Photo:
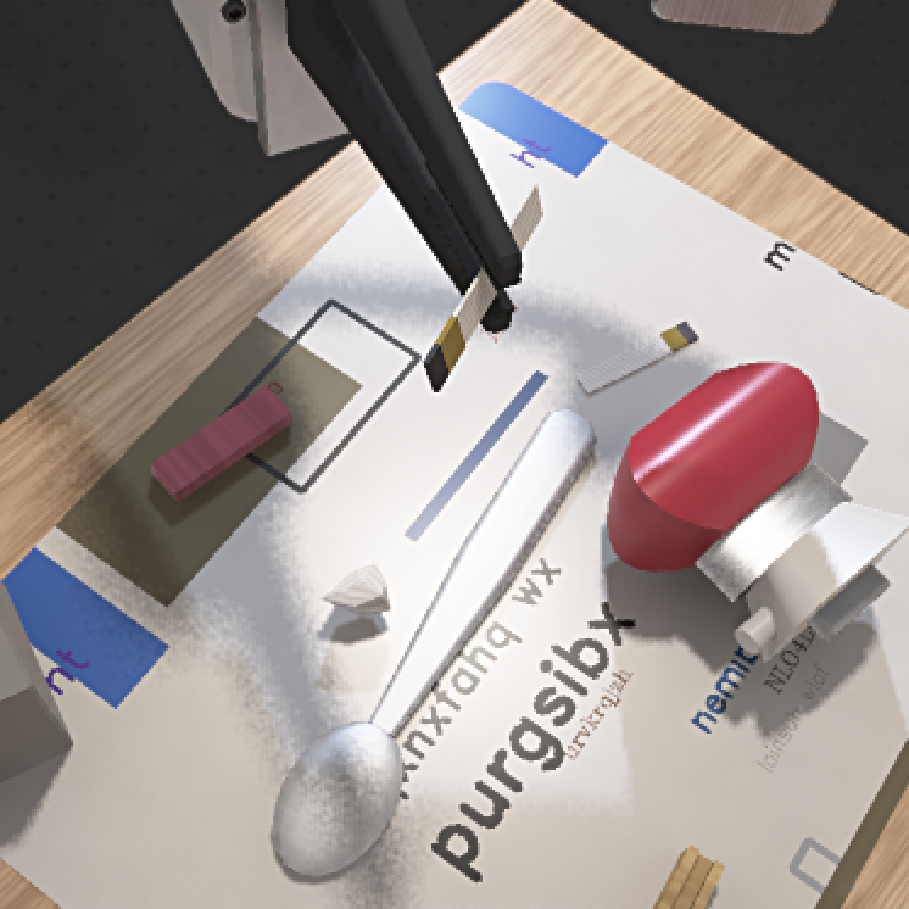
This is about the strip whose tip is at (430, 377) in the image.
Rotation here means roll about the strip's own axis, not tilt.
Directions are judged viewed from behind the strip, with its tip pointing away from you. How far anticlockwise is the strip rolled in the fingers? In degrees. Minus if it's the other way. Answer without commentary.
-19
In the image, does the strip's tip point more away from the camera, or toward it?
Toward
